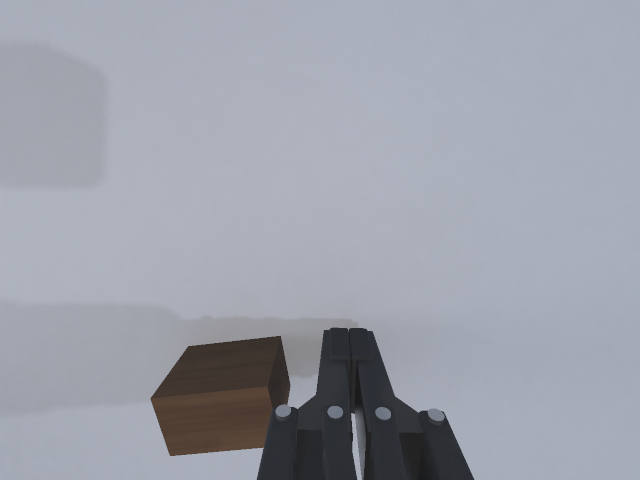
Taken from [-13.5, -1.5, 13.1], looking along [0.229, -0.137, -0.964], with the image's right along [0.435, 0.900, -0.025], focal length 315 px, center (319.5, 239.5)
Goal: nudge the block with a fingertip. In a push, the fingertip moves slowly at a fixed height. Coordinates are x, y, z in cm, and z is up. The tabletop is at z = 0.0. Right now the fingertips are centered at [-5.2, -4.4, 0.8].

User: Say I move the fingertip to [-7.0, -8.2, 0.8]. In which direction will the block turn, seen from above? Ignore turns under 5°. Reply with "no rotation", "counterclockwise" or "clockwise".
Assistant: counterclockwise
